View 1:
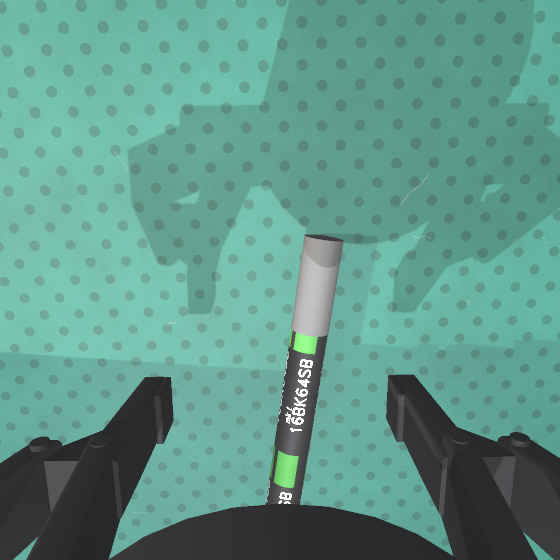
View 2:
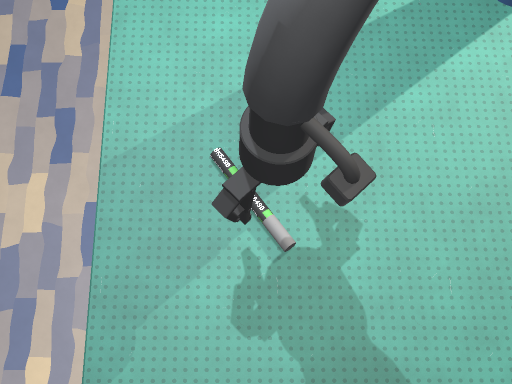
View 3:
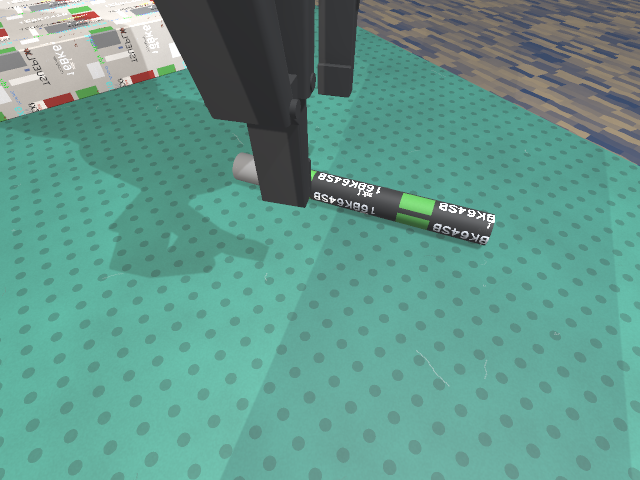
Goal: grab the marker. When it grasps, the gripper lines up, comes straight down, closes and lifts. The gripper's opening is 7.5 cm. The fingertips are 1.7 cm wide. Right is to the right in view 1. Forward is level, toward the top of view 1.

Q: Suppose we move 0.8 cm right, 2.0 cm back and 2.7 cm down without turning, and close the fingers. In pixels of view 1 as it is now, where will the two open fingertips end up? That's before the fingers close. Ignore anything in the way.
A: (209, 412) and (389, 410)

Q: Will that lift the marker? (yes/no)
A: no

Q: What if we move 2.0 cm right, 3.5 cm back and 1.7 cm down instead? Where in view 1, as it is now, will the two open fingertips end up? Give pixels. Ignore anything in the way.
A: (236, 457) and (422, 456)

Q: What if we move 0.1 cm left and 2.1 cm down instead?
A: (181, 373) and (371, 372)

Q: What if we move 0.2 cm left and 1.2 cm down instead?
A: (173, 383) and (373, 381)

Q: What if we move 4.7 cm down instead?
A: (195, 349) and (362, 348)
